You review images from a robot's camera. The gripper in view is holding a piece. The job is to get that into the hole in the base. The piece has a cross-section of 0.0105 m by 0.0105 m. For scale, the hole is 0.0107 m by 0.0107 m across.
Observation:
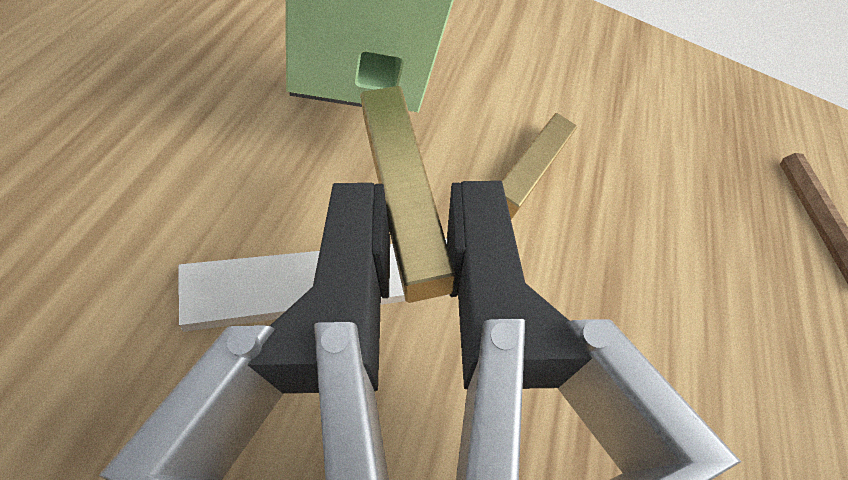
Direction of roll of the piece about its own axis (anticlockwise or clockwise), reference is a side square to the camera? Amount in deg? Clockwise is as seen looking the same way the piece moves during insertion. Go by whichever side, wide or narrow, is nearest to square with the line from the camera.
7 degrees clockwise
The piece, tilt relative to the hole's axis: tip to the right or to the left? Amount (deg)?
12 degrees left
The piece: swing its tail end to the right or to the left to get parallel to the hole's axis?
left
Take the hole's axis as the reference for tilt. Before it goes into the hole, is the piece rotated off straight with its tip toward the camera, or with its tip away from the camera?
It's rotated with its tip toward the camera.
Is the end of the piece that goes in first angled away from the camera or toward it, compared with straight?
toward
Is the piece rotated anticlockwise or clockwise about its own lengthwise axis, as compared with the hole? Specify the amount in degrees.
14 degrees anticlockwise
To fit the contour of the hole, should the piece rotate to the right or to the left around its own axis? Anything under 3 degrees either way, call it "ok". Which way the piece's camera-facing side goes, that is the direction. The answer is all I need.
right
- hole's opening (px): [378, 72]
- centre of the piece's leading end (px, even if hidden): [382, 102]
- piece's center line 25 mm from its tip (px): [402, 180]
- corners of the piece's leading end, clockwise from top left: [361, 91], [399, 85], [400, 112], [365, 118]
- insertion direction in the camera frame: [-0.03, -0.86, 0.52]
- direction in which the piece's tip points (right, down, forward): [-0.23, -0.86, 0.46]
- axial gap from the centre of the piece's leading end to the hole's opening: 11.5 mm
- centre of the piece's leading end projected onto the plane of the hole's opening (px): [382, 72]
